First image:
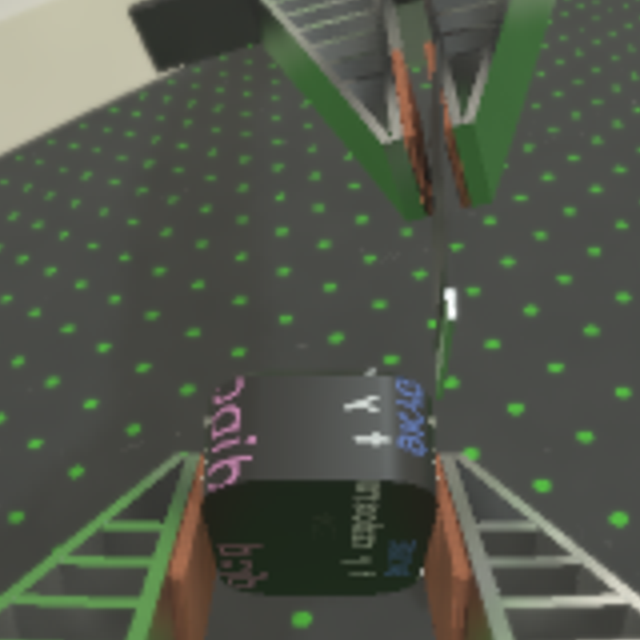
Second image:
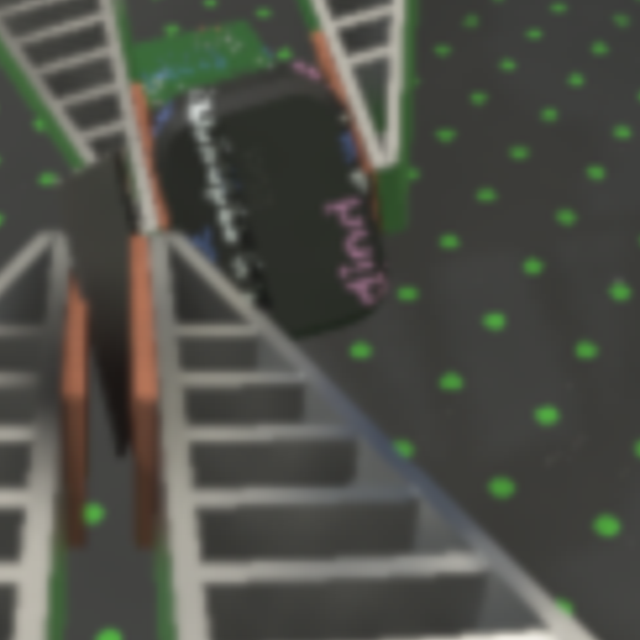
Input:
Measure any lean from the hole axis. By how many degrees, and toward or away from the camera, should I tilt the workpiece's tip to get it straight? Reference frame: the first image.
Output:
9 degrees, toward the camera.
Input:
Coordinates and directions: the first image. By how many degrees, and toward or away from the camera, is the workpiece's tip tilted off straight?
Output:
9 degrees, away from the camera.
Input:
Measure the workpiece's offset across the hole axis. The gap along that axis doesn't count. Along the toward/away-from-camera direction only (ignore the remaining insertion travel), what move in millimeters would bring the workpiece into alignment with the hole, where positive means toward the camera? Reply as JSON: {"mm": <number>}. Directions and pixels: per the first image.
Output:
{"mm": -2.2}
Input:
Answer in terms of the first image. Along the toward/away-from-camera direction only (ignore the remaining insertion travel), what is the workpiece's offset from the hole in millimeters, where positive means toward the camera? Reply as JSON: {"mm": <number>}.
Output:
{"mm": 2.2}
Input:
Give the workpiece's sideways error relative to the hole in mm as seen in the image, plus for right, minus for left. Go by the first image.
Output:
+13.3 mm
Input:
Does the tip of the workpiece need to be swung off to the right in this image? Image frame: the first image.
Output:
Yes.
